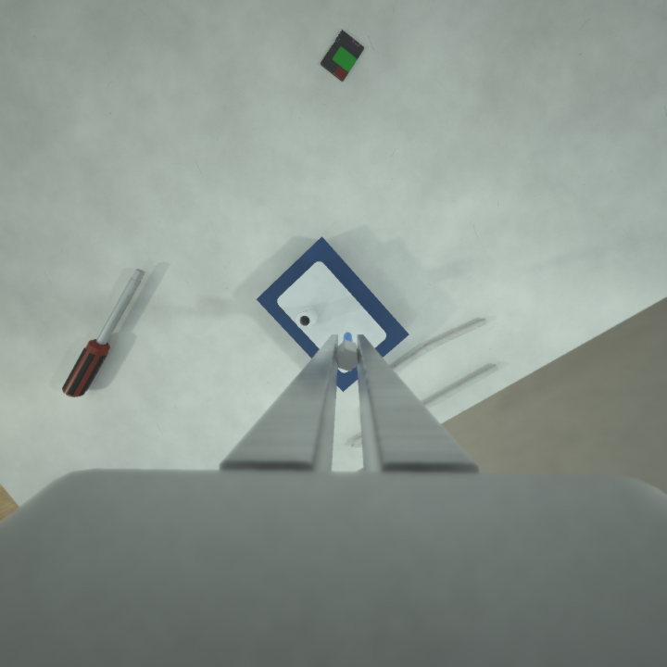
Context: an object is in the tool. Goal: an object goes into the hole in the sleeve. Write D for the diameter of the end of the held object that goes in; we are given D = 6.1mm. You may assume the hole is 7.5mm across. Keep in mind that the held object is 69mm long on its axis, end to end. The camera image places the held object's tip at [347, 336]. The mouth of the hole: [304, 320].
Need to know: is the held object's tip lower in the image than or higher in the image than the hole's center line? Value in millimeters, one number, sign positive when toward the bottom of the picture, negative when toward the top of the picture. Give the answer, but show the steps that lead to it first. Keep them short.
Leading end at [347, 336], hole at [304, 320]
Gap along the axis ≈ 9.1 mm
Pushed straight in, it lands at [347, 334]
Its miss has a component of 13.5 px toward the bottom of the picture
Scale that way ≈ 1.35 px/mm
Offset = 13.5 / 1.35 = 10.0 mm
So: 10.0

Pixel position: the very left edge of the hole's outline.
[299, 320]

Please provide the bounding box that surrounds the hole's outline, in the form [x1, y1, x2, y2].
[299, 315, 309, 325]

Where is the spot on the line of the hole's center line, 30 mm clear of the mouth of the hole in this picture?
[297, 325]

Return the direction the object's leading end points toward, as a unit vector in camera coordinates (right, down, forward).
[0.03, -0.14, 0.99]

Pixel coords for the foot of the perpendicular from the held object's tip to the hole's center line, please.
[302, 322]

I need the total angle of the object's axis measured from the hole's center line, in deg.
0
